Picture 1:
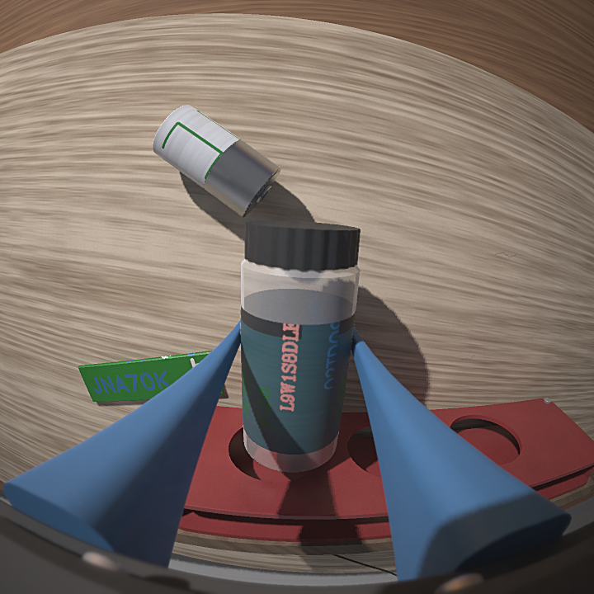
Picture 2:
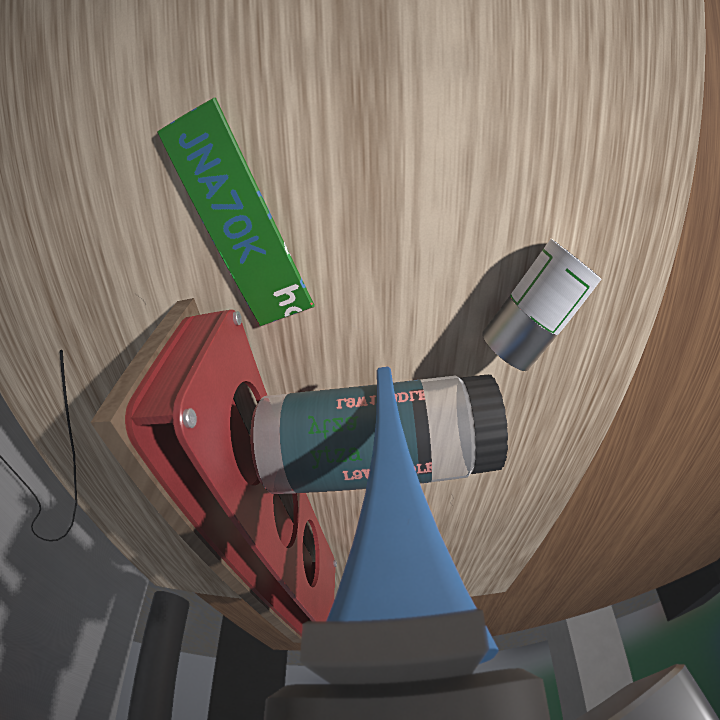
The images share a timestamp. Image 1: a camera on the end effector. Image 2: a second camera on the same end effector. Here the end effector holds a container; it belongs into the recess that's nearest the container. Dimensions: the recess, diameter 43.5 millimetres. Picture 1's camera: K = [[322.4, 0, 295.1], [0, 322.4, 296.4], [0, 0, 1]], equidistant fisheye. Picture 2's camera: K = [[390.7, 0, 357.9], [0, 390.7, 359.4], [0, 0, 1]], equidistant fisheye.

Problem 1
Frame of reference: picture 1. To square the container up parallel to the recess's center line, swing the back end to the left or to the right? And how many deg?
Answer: 0°
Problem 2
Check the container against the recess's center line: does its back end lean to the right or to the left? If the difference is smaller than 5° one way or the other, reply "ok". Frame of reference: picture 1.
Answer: ok
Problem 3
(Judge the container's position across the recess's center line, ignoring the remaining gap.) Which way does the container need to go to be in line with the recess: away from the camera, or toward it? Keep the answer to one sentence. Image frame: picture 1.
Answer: It needs to go away from the camera.
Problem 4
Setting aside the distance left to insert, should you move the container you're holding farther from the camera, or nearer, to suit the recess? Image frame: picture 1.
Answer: Farther
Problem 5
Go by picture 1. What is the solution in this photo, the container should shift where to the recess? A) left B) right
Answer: A
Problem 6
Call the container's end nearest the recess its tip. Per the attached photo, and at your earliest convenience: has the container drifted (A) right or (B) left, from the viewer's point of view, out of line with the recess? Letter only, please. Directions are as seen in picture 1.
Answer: A
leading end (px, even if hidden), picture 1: (290, 442)
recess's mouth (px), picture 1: (275, 447)
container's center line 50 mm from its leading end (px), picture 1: (296, 342)
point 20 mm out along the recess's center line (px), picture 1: (276, 414)
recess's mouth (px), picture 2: (251, 433)
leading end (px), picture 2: (267, 445)
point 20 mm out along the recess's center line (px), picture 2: (298, 429)
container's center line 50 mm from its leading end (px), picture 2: (386, 435)
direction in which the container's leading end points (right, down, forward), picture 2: [-0.99, 0.11, 0.08]
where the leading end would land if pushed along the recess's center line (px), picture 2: (256, 445)
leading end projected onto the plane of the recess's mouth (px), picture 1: (289, 449)
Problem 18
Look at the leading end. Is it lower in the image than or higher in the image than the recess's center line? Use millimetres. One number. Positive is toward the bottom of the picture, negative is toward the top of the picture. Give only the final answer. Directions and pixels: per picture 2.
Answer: 5.4
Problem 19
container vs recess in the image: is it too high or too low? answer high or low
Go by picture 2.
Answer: low
